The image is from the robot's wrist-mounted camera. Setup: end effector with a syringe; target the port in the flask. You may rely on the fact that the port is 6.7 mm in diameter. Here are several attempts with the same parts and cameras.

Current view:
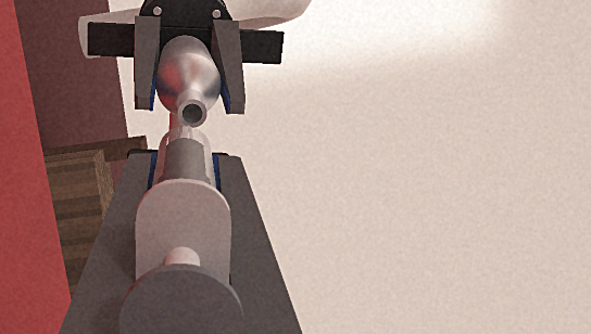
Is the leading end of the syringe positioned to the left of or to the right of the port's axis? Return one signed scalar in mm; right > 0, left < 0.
-2.8
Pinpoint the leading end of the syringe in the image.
(185, 130)

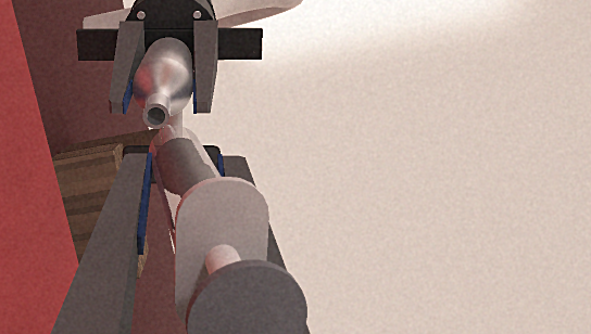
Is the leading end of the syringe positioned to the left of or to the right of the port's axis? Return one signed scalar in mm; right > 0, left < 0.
4.2
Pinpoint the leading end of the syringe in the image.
(166, 131)

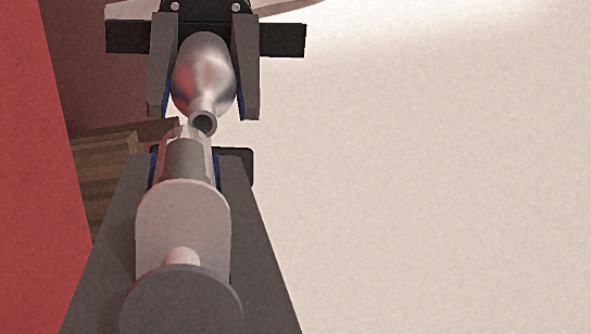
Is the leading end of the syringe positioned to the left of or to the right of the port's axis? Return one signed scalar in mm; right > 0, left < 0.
-5.2
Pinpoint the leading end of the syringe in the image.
(185, 130)

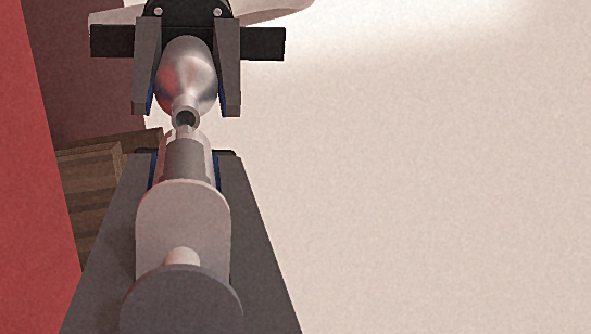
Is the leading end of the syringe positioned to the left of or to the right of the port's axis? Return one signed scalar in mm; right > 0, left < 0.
0.0
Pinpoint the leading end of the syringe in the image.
(185, 130)

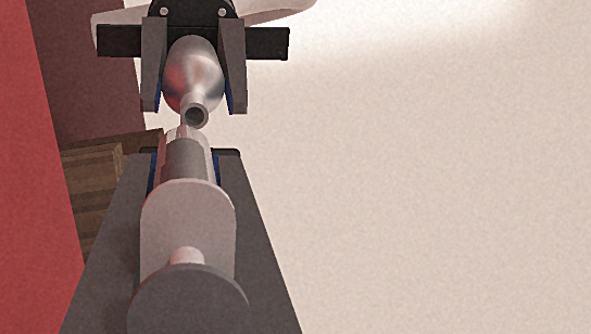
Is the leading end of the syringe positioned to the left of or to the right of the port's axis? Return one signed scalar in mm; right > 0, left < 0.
-3.6
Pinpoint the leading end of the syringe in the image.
(183, 130)

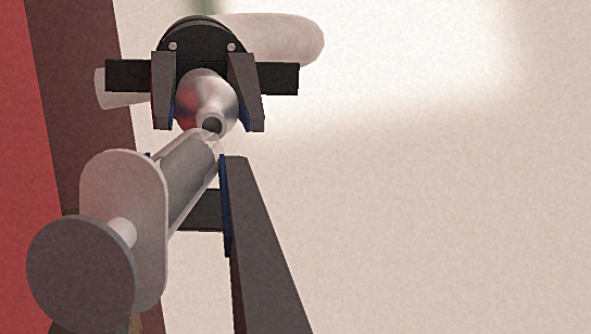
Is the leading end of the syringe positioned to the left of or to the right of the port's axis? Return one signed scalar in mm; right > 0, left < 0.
-0.3
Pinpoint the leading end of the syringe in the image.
(212, 139)

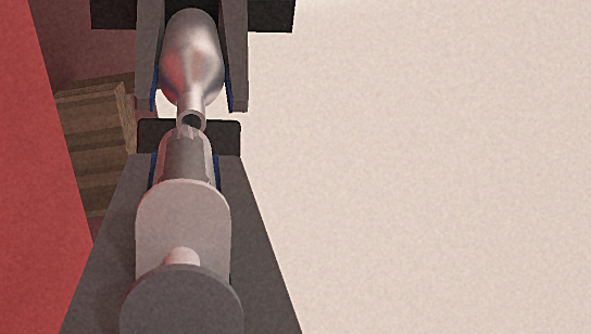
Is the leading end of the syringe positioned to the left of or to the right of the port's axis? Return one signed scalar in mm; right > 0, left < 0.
-1.8
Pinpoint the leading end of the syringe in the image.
(185, 130)

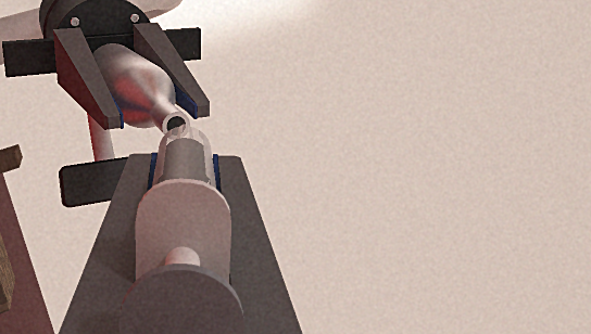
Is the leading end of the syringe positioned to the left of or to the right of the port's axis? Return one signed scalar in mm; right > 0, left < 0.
-0.9
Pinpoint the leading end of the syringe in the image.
(185, 130)
